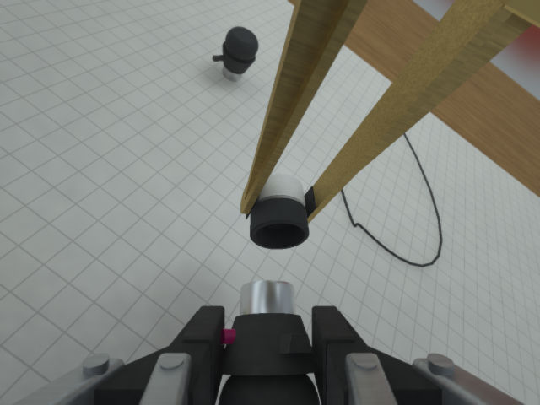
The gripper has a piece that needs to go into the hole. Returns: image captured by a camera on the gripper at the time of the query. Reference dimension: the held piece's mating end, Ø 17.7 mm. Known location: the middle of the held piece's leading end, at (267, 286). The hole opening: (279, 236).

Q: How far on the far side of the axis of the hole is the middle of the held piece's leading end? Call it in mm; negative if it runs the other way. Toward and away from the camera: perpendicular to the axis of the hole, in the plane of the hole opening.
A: -4
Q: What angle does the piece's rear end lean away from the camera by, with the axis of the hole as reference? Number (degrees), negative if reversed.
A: 7
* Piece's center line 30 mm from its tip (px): (269, 402)
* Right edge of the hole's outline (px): (304, 235)
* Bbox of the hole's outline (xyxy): [254, 223, 304, 247]
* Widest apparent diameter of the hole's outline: 50 px
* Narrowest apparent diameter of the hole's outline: 24 px
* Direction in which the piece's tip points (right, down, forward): [-0.01, -0.85, 0.53]
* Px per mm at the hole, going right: 2.6
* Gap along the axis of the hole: 21 mm
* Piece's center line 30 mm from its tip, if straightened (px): (270, 403)
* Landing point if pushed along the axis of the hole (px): (266, 231)
